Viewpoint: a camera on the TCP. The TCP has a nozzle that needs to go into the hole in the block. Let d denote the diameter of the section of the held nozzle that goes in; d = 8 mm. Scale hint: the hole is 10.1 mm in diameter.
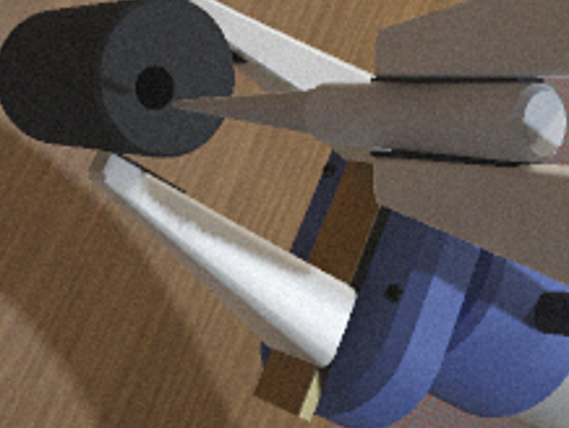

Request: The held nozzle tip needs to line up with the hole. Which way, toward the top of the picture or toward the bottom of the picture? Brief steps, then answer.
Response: Leading end at (175, 104), hole at (155, 88)
Gap along the axis ≈ 10.1 mm
Pushed straight in, it lands at (150, 103)
Its miss has a component of 15.4 px toward the bottom of the picture
Scale that way ≈ 4.42 px/mm
Offset = 15.4 / 4.42 = 3.5 mm
=> up

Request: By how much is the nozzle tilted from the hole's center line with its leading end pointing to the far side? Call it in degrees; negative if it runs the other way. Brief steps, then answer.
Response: Leading end at (175, 104)
50 mm back along its center line: (309, 111)
If it were straight, that would be at (330, 110)
The difference has a component of 20.2 px to the near side
At about 4.35 px/mm, that's 20.2 / 4.35 = 4.6 mm
Its tail end leans asin(4.6 / 50) = 5° that way, so its leading end points to the far side
=> 5

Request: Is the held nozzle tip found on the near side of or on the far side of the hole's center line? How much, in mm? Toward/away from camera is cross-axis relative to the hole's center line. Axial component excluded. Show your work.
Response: Leading end at (175, 104), hole at (155, 88)
Gap along the axis ≈ 10.1 mm
Pushed straight in, it lands at (150, 103)
Its miss has a component of 3.6 px to the near side
Scale that way ≈ 3.87 px/mm
Offset = 3.6 / 3.87 = 0.9 mm
=> 0.9 mm to the near side

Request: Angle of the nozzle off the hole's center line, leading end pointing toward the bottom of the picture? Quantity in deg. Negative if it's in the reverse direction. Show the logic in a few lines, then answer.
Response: Leading end at (175, 104)
50 mm back along its center line: (309, 111)
If it were straight, that would be at (330, 110)
The difference has a component of 1.0 px toward the bottom of the picture
At about 5.81 px/mm, that's 1.0 / 5.81 = 0.2 mm
Its tail end leans asin(0.2 / 50) = 0° that way
=> 0
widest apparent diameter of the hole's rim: 44 px
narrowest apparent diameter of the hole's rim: 39 px
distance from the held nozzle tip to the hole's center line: 3.6 mm
